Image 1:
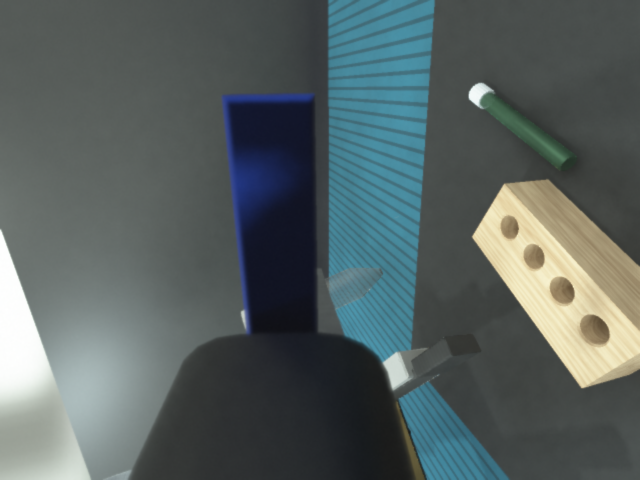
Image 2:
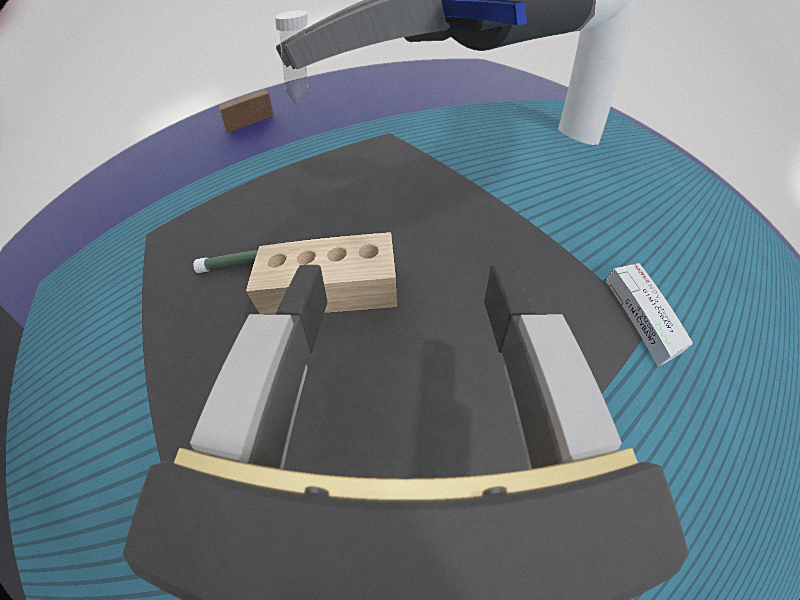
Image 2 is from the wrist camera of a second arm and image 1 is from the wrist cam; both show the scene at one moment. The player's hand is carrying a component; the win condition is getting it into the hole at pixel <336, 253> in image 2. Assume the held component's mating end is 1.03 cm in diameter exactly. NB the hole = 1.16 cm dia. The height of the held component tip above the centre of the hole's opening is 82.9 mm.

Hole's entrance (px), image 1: [560, 290]
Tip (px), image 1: [381, 271]
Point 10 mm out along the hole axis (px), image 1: [540, 294]
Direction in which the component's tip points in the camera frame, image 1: [0.91, -0.39, 0.13]
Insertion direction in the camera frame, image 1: [0.96, -0.12, 0.26]
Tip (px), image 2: [297, 103]
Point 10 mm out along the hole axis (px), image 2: [333, 240]
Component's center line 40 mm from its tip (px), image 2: [291, 28]
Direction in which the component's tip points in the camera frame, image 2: [-0.15, 0.38, 0.91]
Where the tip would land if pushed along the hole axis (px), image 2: [324, 231]
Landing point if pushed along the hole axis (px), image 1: [575, 241]
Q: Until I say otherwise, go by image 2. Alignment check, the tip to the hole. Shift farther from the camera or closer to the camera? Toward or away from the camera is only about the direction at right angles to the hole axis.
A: Closer
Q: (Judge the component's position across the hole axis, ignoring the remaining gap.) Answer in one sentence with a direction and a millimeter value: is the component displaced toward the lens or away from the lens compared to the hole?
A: It is displaced 22 mm away from the lens.
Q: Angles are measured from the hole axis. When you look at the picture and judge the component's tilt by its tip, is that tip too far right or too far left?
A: The tip is too far left.
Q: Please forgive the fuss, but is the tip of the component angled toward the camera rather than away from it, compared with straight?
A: No
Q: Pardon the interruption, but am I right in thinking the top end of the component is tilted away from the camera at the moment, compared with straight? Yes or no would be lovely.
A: No
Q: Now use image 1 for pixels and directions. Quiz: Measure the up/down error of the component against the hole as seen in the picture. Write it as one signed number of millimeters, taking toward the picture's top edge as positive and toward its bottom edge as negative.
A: +18 mm
